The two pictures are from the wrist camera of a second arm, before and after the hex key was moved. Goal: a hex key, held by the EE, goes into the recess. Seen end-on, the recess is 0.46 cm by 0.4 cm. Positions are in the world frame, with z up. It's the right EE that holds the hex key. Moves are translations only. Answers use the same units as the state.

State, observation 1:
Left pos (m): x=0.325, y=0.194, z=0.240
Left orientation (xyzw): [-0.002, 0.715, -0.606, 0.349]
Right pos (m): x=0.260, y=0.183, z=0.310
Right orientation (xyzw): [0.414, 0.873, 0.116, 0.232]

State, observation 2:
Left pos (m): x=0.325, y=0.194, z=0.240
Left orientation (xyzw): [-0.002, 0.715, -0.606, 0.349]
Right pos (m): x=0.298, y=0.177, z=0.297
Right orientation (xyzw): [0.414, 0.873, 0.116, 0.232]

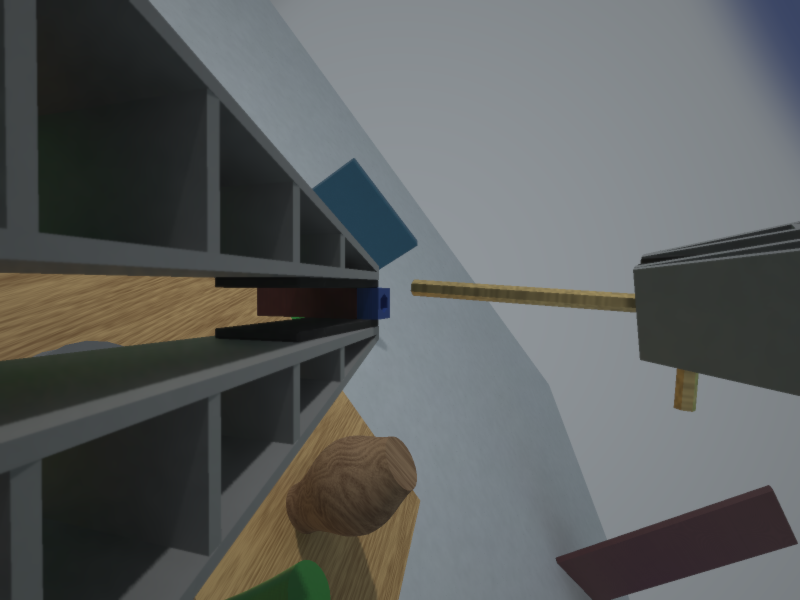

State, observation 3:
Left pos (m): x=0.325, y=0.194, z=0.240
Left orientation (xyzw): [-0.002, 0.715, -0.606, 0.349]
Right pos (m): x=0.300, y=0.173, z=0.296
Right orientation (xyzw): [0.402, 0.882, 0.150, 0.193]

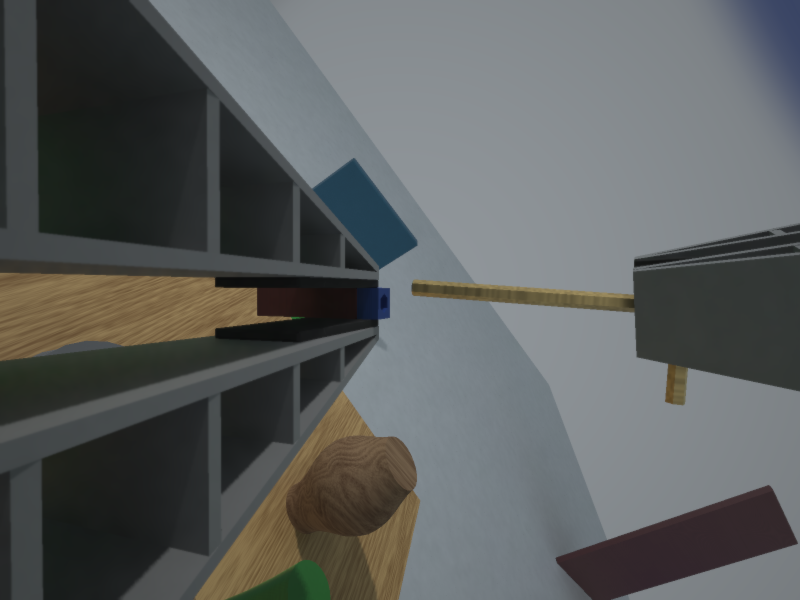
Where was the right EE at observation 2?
x=0.298, y=0.177, z=0.297
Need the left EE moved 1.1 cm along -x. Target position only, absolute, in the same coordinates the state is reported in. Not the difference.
x=0.314, y=0.194, z=0.240
